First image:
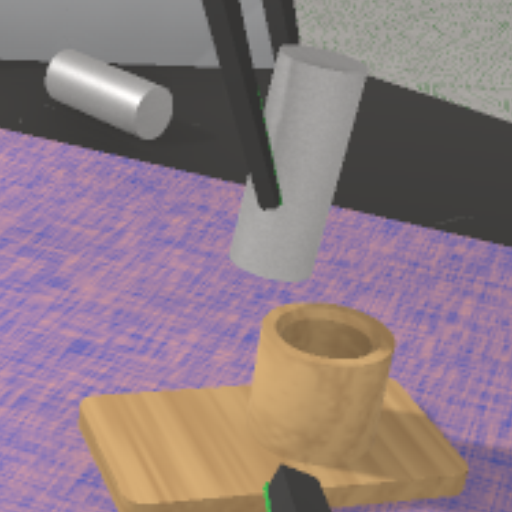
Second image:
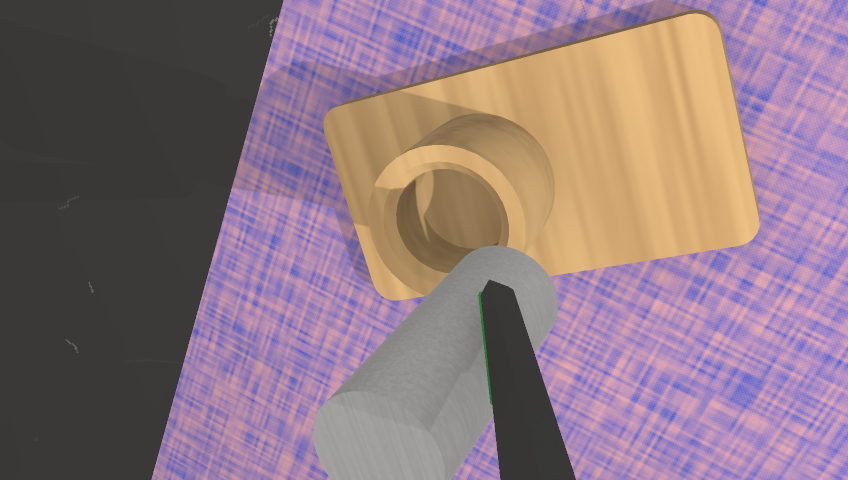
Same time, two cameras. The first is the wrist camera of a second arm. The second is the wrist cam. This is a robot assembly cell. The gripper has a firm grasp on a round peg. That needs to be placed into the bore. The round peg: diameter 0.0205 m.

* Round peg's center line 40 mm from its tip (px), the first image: (312, 101)
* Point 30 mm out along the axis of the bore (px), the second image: (390, 283)
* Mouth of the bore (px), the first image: (328, 332)
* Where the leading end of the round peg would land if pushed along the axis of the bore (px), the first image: (262, 312)

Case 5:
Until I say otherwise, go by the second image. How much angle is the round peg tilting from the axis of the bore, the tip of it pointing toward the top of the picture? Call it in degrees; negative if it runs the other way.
4

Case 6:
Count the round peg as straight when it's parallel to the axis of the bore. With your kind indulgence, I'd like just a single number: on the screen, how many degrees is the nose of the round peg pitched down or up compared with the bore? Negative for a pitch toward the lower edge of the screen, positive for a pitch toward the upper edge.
+4°

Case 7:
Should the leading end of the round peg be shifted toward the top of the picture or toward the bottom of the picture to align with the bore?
Up

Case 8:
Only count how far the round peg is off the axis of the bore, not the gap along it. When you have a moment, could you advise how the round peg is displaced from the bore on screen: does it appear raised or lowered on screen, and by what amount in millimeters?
Lowered, 7.5 mm

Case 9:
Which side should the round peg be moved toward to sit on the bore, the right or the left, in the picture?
left

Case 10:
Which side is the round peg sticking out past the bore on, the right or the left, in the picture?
right
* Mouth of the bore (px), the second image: (444, 225)
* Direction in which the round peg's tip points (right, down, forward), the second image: [0.43, -0.39, 0.82]
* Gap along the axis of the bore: 1.31 cm
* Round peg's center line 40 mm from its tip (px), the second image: (408, 416)
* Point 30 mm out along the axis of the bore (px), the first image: (349, 217)
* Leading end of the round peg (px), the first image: (270, 264)
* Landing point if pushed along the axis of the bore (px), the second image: (520, 271)
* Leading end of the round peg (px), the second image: (503, 297)

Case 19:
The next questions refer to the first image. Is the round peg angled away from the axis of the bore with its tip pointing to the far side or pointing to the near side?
Near side

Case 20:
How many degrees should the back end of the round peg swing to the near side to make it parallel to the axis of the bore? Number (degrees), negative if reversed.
5
